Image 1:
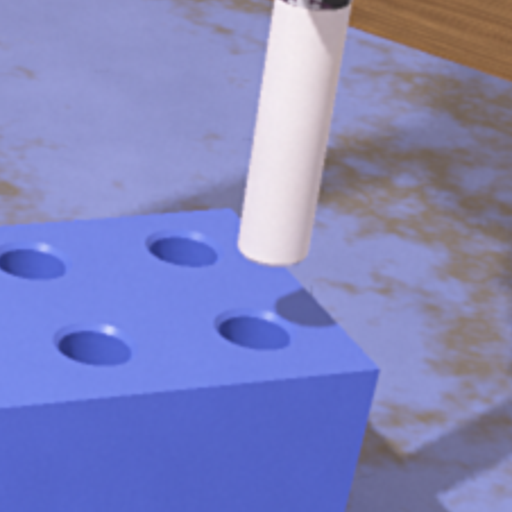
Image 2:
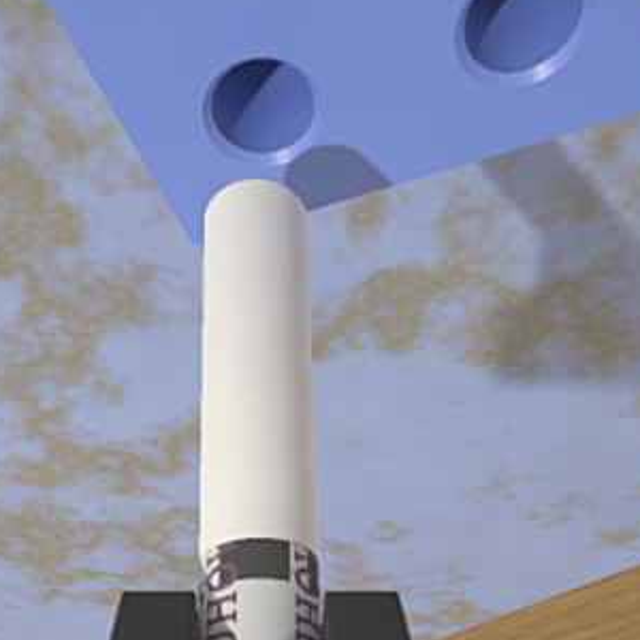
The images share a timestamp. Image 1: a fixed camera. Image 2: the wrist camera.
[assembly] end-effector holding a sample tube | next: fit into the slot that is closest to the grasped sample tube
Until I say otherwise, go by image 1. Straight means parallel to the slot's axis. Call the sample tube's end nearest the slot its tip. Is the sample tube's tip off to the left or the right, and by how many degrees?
The right, 2.3°

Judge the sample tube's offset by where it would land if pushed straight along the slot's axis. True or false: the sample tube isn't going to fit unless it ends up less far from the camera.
False
